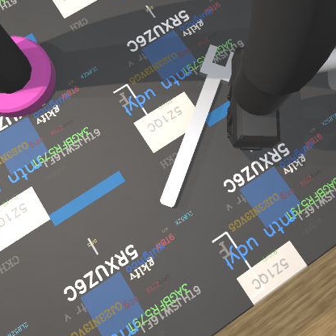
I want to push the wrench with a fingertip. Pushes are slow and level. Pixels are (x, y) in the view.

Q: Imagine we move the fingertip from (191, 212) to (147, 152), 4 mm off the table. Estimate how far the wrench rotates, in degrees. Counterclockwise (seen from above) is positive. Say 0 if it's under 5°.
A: -31
